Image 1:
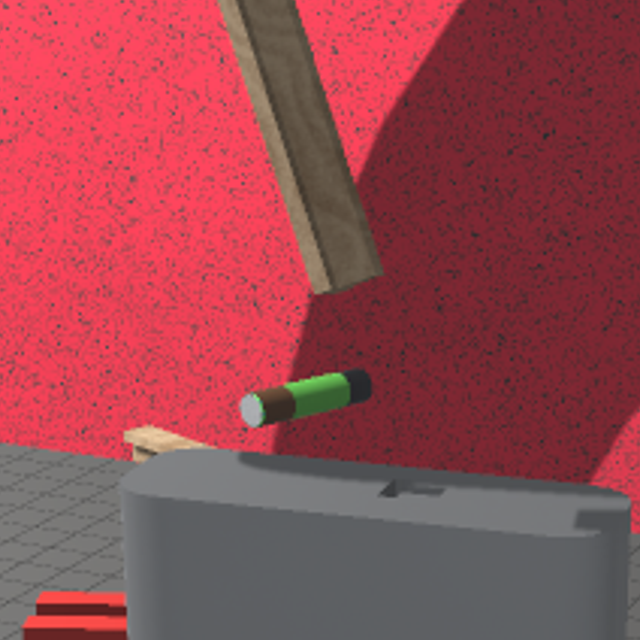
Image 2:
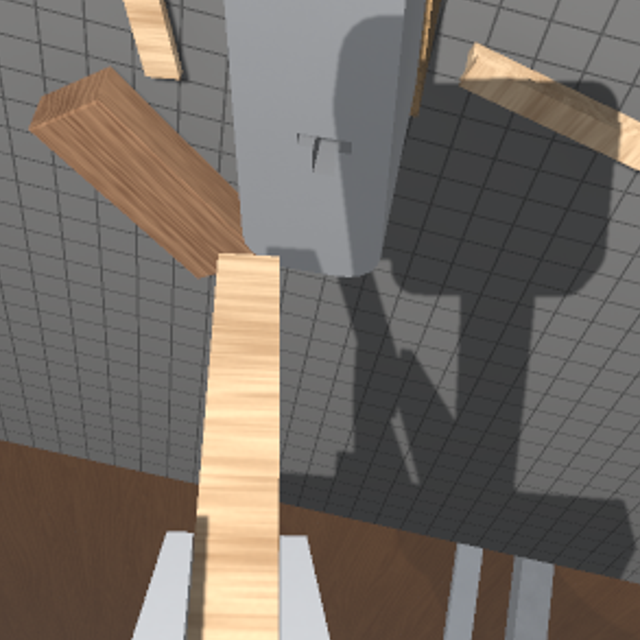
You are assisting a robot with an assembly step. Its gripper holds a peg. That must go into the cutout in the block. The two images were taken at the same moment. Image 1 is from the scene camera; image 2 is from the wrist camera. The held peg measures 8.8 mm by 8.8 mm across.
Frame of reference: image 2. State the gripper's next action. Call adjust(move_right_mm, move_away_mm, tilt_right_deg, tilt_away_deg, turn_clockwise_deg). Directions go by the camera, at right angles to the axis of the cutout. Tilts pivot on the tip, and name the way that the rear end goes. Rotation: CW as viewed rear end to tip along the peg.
adjust(6.6, 6.4, -7, 24, -2)
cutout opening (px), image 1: (414, 489)
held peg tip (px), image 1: (353, 284)
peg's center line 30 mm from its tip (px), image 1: (286, 81)
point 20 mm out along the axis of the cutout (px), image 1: (414, 360)
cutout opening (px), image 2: (323, 156)
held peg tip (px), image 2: (248, 280)
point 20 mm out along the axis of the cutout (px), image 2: (300, 253)
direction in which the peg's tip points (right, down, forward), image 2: [-0.06, -0.65, 0.76]
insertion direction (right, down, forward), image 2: [0.16, -0.87, 0.46]
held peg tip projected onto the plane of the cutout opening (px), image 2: (291, 119)
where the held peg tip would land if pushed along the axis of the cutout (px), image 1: (356, 495)
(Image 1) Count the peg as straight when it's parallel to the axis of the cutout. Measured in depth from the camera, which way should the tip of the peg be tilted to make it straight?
Away from the camera
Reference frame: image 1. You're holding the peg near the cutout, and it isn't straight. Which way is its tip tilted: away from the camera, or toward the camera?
toward
